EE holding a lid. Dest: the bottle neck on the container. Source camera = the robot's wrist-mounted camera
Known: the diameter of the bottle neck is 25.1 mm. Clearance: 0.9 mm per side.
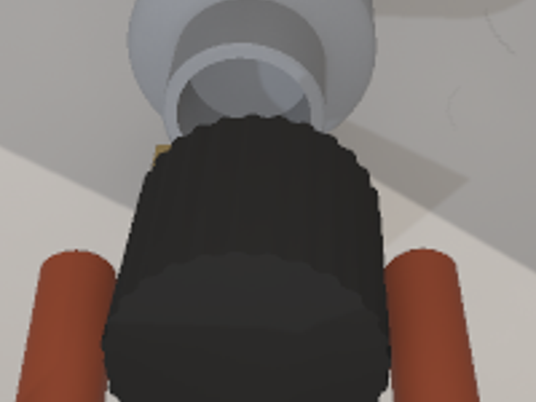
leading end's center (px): [259, 216]
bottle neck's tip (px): [243, 116]
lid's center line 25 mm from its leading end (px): [247, 353]
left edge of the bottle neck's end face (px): [164, 108]
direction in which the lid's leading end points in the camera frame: [0.01, -0.50, 0.87]
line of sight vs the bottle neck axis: 33°
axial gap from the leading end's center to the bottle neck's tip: 2.4 cm
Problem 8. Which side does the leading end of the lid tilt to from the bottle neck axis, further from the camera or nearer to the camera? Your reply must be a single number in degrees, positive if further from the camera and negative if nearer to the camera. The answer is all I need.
1
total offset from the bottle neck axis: 0.4 cm
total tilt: 1°
